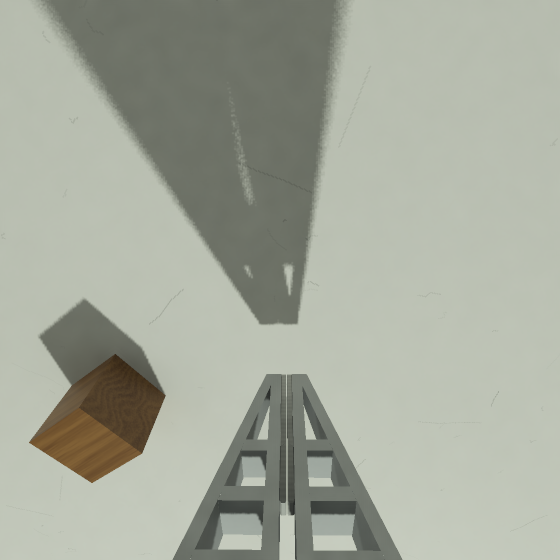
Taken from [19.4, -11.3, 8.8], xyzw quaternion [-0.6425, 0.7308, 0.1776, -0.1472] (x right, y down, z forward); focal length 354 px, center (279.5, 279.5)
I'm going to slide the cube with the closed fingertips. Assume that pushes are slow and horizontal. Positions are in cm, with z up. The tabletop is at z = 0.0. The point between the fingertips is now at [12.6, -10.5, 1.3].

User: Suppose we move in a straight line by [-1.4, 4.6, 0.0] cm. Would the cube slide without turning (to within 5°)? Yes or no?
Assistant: No

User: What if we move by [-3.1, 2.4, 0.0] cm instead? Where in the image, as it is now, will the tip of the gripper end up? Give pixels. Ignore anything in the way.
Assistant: [224, 460]

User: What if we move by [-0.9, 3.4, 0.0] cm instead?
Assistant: [175, 412]
